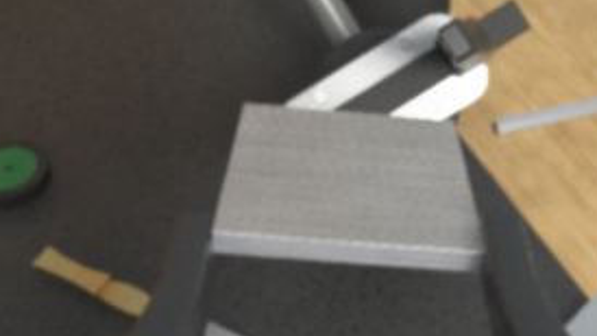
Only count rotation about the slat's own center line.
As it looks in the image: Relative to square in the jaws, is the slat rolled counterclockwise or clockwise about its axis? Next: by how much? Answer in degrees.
Clockwise, 5°
